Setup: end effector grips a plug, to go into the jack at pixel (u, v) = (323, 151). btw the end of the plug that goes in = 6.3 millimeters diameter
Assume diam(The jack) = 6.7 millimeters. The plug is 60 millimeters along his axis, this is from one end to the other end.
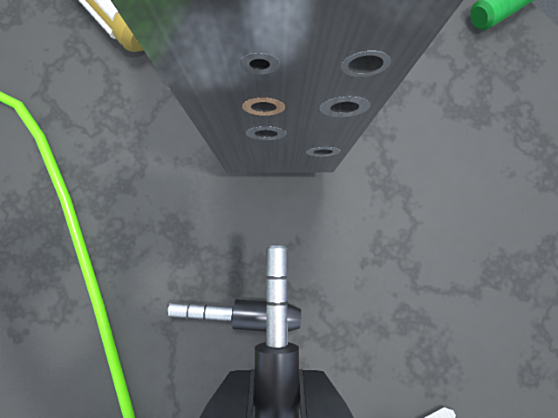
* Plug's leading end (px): x=276, y=245
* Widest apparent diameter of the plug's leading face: 14 px
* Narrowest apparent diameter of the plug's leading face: 0 px
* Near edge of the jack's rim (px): x=323, y=149
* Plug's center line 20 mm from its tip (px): x=276, y=312
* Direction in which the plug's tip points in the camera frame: [0.00, -0.99, 0.11]
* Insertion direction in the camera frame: [0.00, -0.99, 0.11]
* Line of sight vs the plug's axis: 90°
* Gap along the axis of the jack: 32.1 mm
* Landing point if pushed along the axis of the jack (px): x=277, y=143
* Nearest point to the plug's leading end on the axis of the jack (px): x=324, y=245
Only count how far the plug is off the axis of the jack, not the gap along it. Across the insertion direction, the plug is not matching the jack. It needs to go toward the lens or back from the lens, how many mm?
Back from the lens, 10.5 mm.
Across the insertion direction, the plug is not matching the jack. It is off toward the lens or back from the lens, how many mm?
Toward the lens, 10.5 mm.
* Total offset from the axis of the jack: 18.4 mm
